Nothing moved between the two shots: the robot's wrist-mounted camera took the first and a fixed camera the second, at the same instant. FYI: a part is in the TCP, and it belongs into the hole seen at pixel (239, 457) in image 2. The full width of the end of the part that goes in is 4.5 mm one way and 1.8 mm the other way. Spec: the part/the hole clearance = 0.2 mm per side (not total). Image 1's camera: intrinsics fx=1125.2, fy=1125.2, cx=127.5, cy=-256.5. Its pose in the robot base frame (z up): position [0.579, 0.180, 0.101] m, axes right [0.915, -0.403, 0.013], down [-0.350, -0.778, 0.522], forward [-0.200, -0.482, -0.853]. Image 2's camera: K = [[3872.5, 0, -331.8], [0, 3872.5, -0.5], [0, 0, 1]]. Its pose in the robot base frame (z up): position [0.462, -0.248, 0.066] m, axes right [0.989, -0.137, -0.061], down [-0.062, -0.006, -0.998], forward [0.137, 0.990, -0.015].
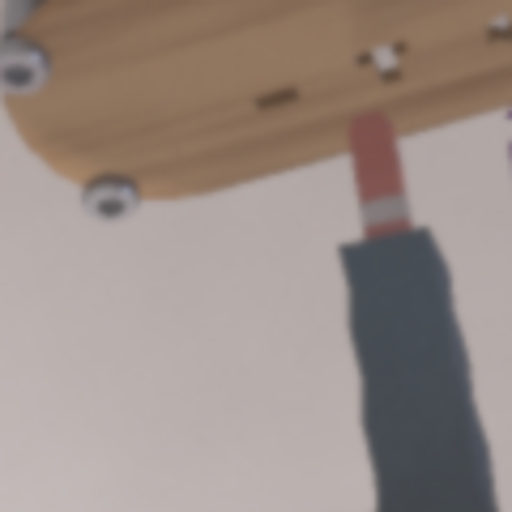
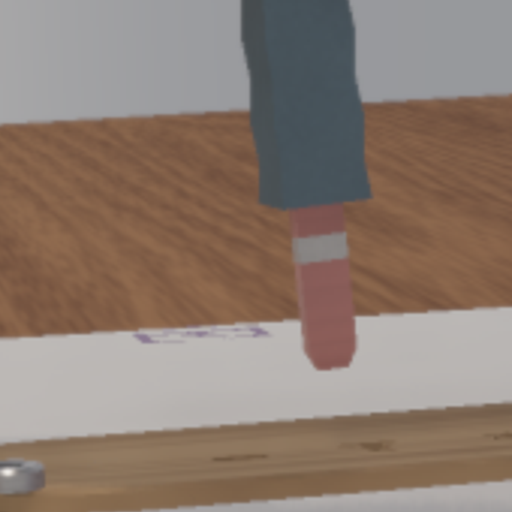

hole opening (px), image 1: (276, 98)
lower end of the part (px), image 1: (368, 116)
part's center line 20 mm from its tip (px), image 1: (403, 311)
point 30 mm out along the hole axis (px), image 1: (320, 376)
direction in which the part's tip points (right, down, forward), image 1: [0.03, -0.56, 0.83]
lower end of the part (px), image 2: (332, 368)
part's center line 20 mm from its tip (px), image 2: (309, 147)
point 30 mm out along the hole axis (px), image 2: (220, 120)
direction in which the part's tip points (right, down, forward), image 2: [0.11, 0.99, 0.05]
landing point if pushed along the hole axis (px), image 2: (337, 446)
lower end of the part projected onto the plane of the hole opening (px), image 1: (355, 62)

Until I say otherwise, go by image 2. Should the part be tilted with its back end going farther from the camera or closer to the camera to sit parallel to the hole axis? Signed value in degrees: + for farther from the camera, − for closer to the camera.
2

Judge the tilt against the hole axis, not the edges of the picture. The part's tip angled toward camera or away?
away

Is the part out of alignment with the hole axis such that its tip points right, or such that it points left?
right

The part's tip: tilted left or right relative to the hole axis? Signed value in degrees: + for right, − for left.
3

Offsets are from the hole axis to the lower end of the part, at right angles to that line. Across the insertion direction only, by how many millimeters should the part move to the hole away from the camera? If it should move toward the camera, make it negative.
-4 mm

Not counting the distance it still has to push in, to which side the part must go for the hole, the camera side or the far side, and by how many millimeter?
To the camera side, 4 mm.

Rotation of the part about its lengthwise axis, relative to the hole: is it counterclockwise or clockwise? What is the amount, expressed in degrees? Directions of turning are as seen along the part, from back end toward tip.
Hard to tell from this view: probably between 24° clockwise and 4° counterclockwise. I'd look again from closer, or from another side.
